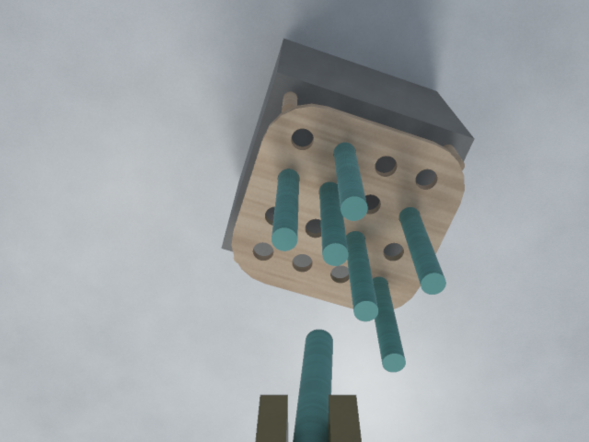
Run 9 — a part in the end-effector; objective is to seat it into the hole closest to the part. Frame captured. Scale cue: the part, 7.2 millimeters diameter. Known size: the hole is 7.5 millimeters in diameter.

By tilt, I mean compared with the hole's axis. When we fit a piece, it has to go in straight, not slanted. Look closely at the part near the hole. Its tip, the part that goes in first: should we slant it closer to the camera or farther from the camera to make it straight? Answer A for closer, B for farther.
A
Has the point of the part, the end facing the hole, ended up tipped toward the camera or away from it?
Away from it
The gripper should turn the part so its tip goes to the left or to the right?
So the tip goes to the left.
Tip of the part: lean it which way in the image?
Left
